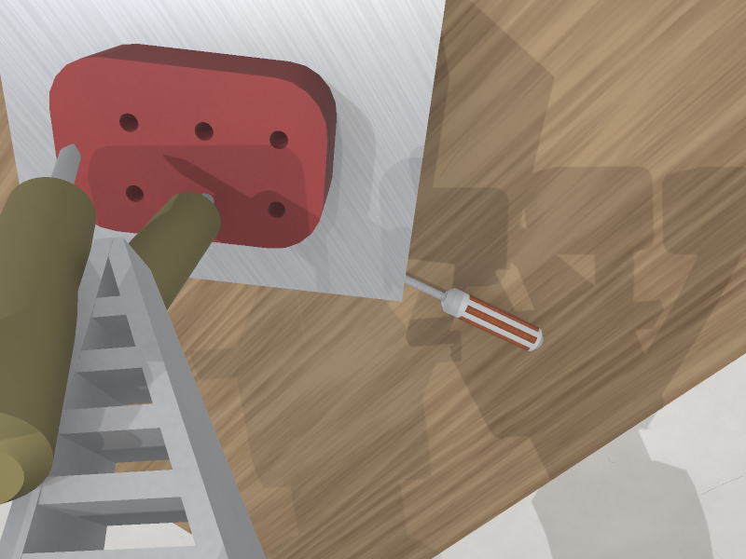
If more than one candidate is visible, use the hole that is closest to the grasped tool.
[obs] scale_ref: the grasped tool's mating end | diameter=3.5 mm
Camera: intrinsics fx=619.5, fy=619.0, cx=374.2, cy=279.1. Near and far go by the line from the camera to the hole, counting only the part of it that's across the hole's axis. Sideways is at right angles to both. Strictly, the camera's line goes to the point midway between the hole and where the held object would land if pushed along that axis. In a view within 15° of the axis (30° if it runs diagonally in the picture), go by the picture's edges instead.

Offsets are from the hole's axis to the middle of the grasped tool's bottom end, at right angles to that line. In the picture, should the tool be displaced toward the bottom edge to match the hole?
Yes
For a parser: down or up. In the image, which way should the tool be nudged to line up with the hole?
down
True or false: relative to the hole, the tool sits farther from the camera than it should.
True
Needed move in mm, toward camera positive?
2 mm
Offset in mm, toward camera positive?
-2 mm
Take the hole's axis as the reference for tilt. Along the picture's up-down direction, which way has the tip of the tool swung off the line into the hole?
Upward
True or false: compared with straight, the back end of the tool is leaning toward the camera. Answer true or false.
true
